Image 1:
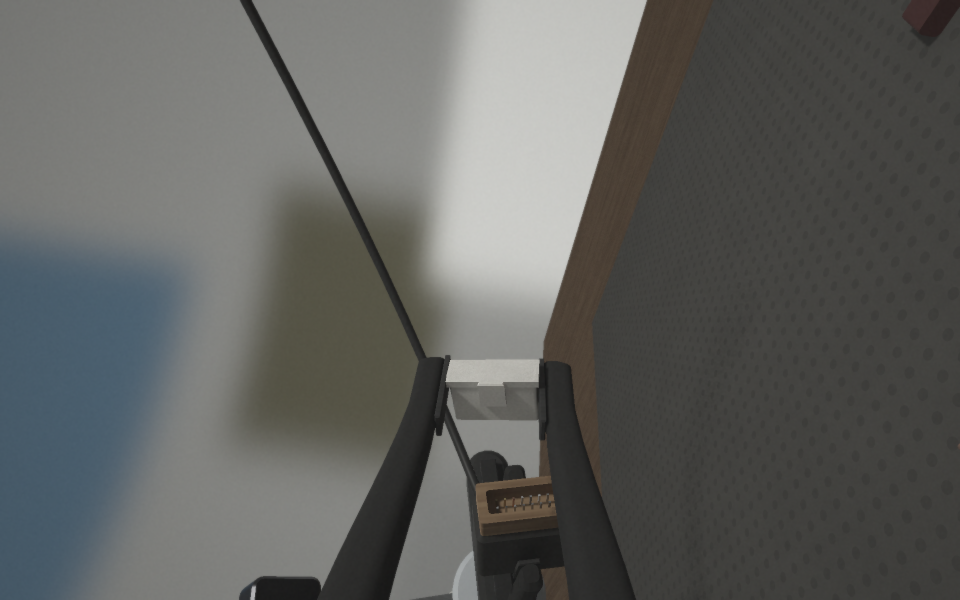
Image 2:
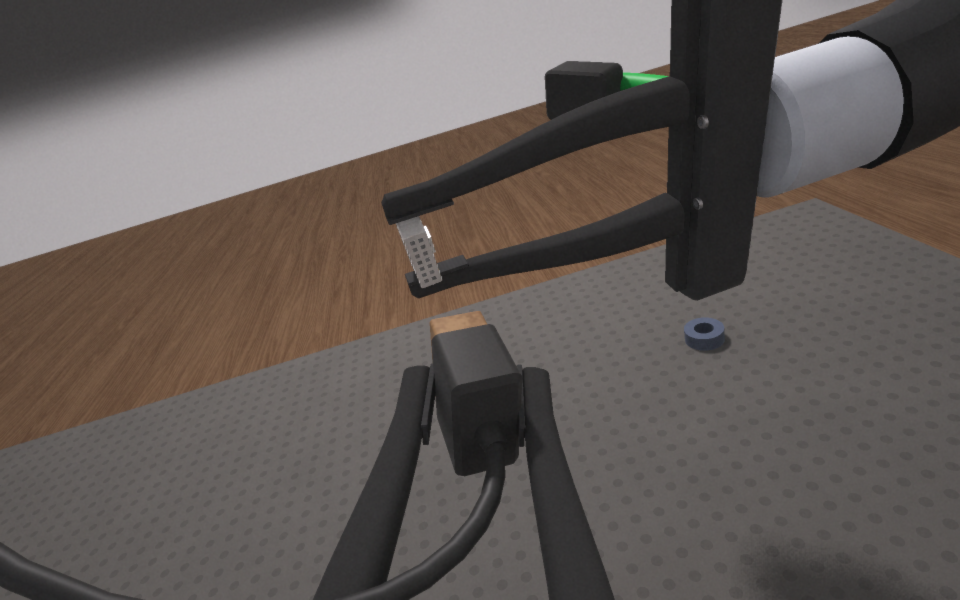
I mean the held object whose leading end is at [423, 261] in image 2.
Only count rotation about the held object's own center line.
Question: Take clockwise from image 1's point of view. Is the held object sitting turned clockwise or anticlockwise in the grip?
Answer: Clockwise
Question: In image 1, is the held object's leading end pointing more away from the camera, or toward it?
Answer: Away
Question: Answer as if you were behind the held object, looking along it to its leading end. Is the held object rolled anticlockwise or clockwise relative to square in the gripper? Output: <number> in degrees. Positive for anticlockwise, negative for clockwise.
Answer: -3
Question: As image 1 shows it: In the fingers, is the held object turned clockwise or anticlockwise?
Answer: Clockwise
